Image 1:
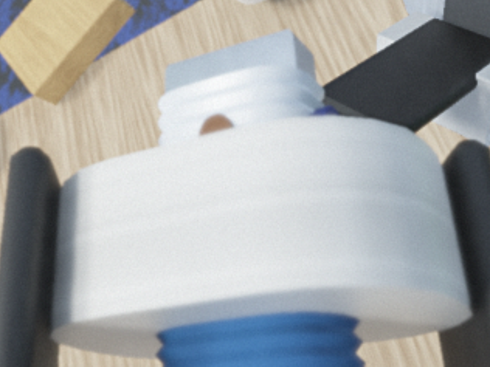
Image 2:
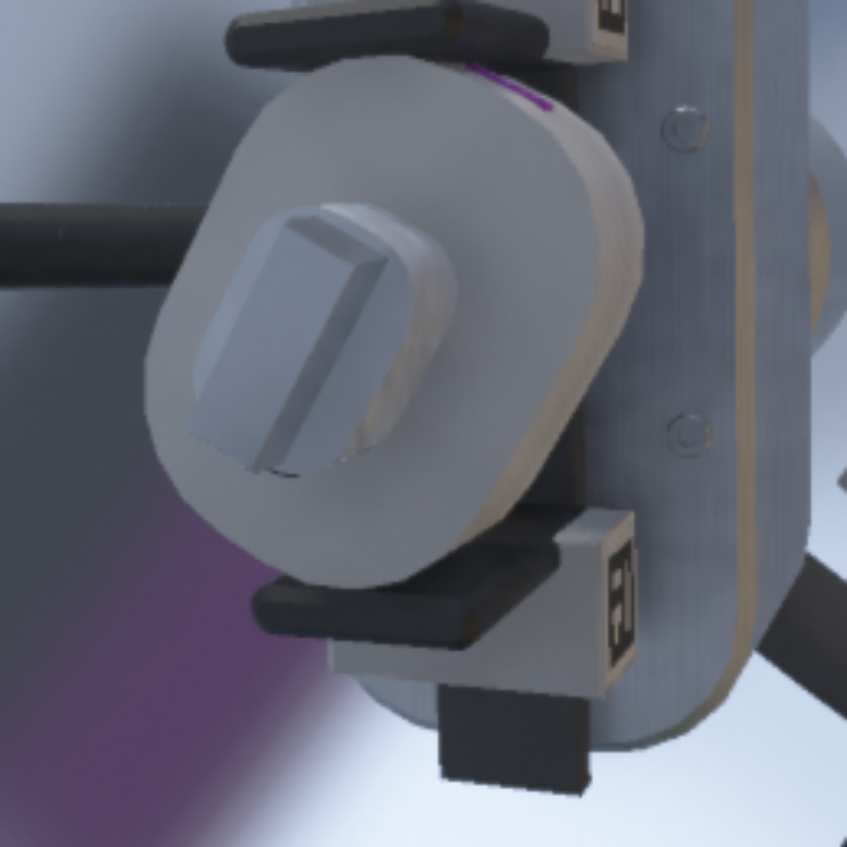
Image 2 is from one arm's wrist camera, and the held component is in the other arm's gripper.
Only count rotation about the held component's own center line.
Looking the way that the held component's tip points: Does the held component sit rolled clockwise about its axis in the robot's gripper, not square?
no

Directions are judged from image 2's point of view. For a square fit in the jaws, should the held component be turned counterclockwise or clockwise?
counterclockwise

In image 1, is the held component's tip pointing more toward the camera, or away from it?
away
